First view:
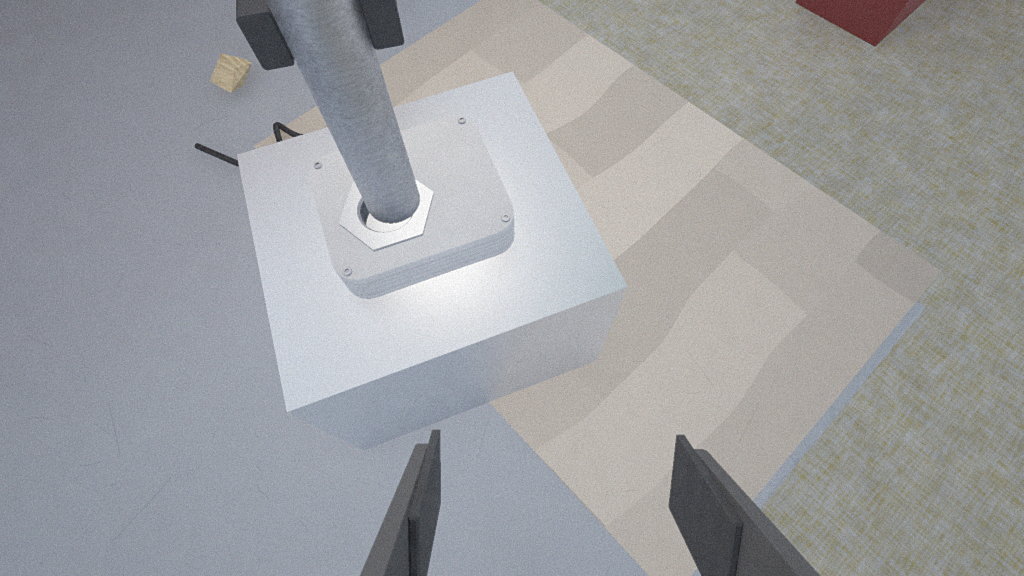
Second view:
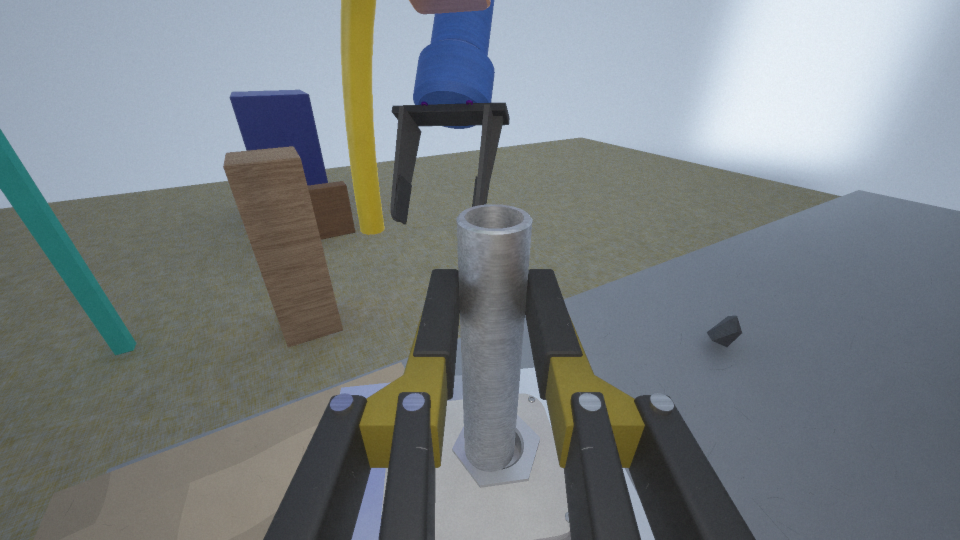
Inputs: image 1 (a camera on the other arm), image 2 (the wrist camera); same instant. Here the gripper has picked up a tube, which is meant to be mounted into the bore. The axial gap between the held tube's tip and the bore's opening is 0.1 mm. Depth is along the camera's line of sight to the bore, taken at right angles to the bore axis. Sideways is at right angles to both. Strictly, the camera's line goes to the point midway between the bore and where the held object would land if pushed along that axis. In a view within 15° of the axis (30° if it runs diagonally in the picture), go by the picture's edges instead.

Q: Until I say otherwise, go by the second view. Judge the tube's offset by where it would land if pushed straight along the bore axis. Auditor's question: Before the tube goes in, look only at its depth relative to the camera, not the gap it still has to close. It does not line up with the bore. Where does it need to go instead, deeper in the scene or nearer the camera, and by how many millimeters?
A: Deeper in the scene, 2.6 mm
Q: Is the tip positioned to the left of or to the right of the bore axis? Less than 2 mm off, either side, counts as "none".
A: Left
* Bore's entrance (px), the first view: (386, 207)
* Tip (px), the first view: (393, 201)
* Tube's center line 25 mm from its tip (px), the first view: (379, 165)
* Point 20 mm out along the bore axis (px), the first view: (374, 179)
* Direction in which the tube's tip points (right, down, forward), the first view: [0.03, 0.42, 0.91]
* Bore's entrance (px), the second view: (496, 443)
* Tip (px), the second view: (489, 447)
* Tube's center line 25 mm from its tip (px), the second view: (490, 412)
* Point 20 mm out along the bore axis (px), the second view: (497, 416)
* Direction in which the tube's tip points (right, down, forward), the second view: [0.00, 0.86, 0.50]
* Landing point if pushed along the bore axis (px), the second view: (489, 447)
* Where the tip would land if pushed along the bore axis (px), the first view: (393, 201)
